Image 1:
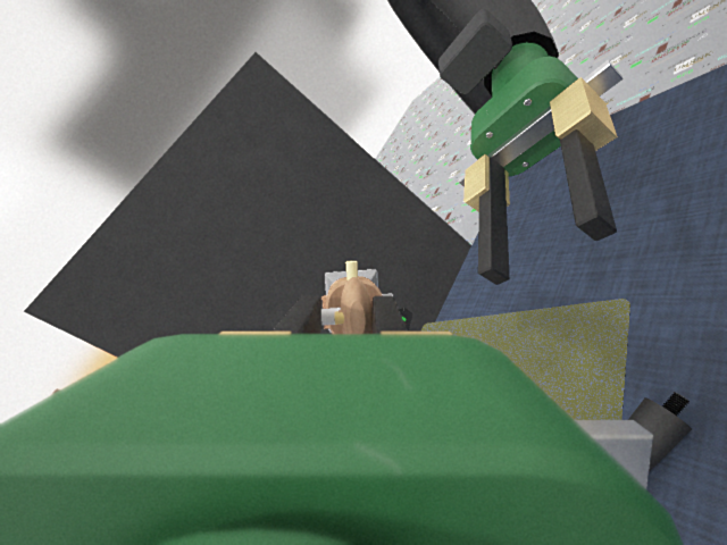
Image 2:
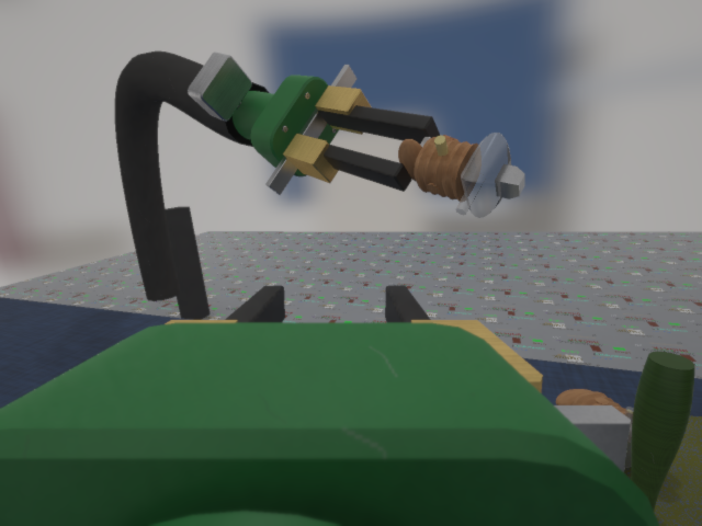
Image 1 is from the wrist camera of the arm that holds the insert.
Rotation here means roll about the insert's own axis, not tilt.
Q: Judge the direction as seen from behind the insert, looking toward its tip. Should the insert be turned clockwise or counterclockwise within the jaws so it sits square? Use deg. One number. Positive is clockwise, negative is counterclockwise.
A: 3.6
